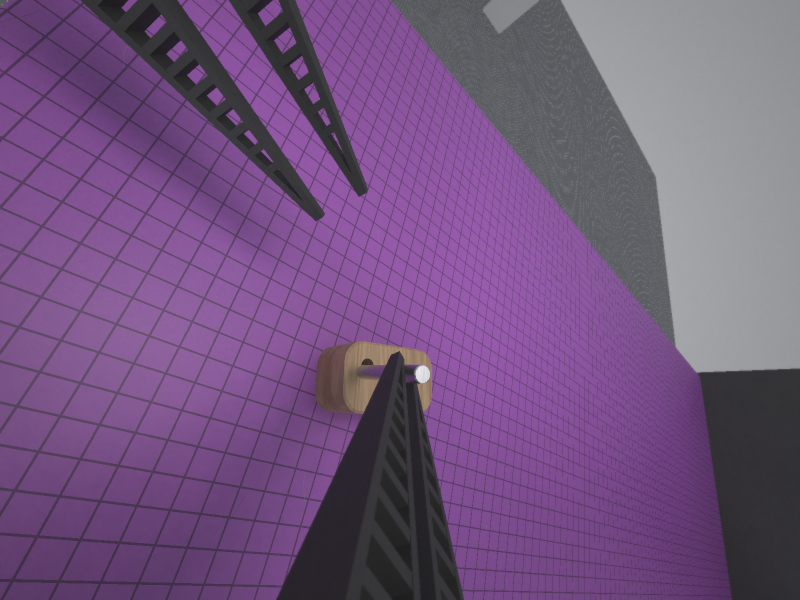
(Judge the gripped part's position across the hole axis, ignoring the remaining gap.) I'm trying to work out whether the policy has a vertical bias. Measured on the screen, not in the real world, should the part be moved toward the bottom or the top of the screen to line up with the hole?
Top
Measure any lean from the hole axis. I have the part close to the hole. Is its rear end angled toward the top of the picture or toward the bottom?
Bottom
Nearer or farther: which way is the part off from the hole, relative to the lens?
Nearer
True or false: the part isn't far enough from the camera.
True
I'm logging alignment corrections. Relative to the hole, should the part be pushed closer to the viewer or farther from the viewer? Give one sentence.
It should be pushed farther from the viewer.
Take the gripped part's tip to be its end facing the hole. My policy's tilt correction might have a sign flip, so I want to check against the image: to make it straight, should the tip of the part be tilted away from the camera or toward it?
The tip should be tilted toward the camera.
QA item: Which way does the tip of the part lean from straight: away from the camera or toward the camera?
The tip leans 14° away from the camera.
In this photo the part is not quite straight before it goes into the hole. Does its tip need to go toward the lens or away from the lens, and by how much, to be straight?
Toward the lens, 14°
